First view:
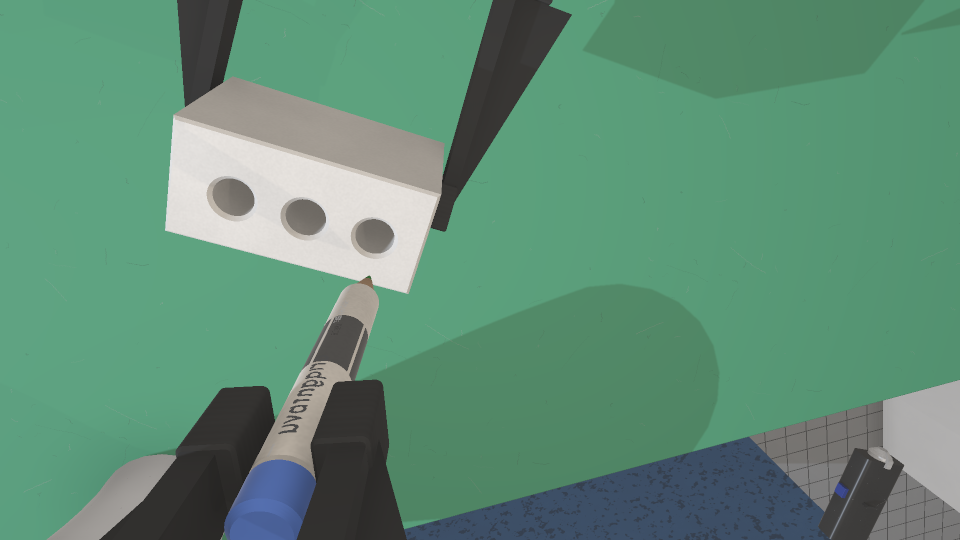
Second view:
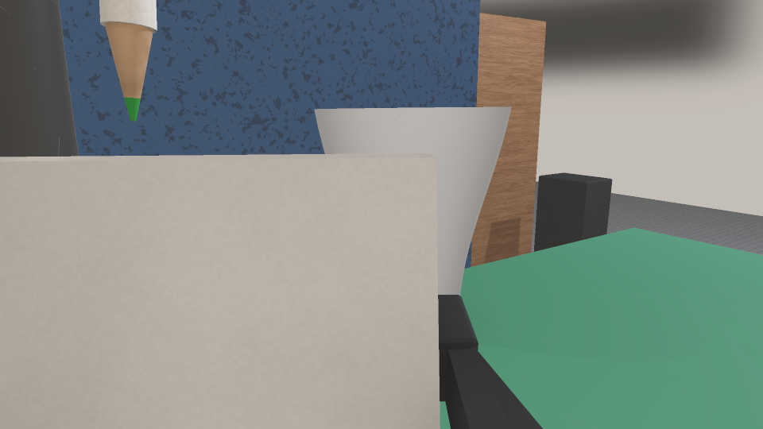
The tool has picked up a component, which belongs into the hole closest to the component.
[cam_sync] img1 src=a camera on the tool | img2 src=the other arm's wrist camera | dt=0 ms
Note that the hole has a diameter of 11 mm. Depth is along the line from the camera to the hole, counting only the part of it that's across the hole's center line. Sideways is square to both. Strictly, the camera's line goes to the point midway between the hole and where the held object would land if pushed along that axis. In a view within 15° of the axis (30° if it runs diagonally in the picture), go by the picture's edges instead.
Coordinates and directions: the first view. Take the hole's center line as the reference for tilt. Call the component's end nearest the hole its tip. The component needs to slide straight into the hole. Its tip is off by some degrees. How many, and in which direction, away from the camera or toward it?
11 degrees, away from the camera.
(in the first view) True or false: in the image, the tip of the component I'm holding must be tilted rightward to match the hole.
False
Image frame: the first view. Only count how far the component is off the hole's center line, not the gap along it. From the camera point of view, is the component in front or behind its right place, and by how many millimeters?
Behind, 6.0 mm
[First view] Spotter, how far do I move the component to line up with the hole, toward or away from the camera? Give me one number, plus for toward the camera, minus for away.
+6.0 mm
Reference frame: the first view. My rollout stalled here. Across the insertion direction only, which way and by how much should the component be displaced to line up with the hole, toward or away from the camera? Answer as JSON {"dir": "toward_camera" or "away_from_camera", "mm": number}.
{"dir": "toward_camera", "mm": 6.0}
